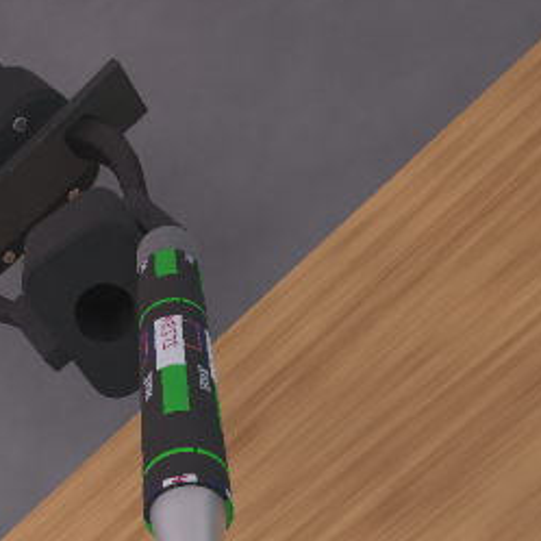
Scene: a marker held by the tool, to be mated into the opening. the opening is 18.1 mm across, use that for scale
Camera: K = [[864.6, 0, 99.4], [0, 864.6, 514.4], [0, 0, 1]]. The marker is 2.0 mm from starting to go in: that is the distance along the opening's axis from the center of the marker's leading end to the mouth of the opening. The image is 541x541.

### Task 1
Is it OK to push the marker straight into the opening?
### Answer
No. Swing the marker's rear end 5 degrees to the right and 7 degrees nearer to the camera, pivoting on its leading end. Move the marker 20.9 mm to the left and 13.7 mm further from the camera. Then guide it straight in.
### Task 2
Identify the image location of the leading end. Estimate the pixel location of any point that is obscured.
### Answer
(167, 253)
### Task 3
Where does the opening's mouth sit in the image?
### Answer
(105, 313)
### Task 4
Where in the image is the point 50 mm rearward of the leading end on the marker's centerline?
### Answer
(175, 350)
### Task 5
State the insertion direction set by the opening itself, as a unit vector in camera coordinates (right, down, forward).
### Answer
[-0.05, -0.58, 0.81]
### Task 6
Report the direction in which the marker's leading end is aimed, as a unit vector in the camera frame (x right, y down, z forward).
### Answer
[0.02, -0.68, 0.73]
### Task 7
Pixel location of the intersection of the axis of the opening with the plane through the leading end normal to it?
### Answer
(105, 316)
